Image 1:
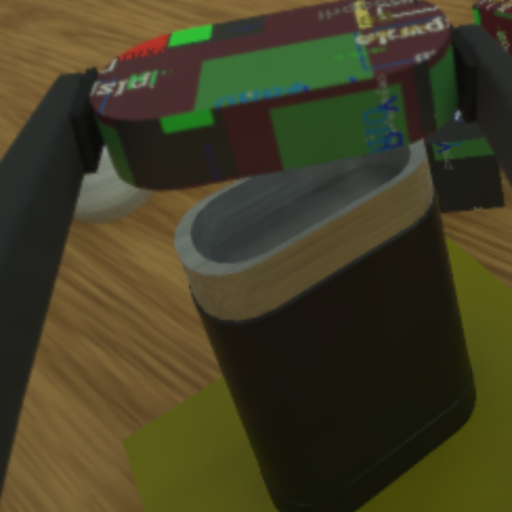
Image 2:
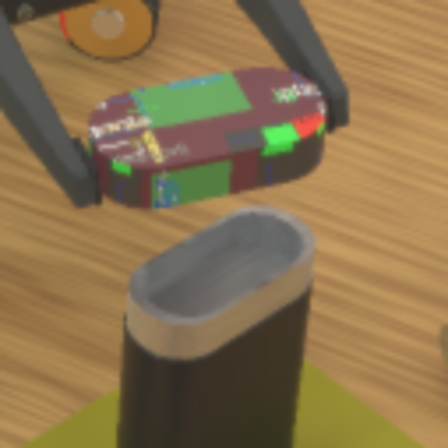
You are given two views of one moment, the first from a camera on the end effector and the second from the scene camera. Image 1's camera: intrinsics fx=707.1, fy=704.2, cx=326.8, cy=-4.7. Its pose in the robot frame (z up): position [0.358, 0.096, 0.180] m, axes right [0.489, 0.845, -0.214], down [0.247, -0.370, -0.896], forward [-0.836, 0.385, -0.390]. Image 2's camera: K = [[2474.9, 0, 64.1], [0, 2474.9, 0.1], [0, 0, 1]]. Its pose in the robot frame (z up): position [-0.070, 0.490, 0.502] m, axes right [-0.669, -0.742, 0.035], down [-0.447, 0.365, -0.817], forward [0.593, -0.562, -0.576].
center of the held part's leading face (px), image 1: (285, 117)
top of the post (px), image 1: (303, 187)
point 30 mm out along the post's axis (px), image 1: (267, 61)
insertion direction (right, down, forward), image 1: [0.21, 0.90, 0.39]
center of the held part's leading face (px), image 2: (206, 158)
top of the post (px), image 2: (223, 263)
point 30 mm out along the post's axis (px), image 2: (231, 171)
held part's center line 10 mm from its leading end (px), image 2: (207, 127)
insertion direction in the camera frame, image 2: [-0.03, 0.82, 0.58]
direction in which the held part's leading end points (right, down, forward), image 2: [0.01, 0.81, 0.59]
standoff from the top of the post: 24.8 mm
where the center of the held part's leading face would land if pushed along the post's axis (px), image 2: (199, 233)
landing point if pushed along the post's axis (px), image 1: (316, 226)

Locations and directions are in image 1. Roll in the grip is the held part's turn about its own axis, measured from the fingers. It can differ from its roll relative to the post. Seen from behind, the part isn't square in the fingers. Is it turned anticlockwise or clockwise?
clockwise

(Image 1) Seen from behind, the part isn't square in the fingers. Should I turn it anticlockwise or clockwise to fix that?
anticlockwise

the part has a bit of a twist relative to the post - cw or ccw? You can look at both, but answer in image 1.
cw

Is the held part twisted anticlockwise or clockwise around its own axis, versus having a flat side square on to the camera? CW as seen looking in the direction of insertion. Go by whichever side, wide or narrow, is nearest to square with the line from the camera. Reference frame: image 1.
clockwise

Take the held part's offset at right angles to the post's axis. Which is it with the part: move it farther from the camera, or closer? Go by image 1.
Move it farther from the camera, 12.4 mm.

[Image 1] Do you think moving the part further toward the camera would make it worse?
Yes

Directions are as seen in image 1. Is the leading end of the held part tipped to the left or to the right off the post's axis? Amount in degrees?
2.6 degrees left

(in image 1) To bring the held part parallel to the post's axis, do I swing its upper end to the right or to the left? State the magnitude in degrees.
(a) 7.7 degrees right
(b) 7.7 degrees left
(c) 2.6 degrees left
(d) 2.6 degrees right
c

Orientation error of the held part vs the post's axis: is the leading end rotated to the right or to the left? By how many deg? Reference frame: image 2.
2.4 degrees right

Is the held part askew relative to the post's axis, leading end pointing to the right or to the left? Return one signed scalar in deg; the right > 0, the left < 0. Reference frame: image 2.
2.4
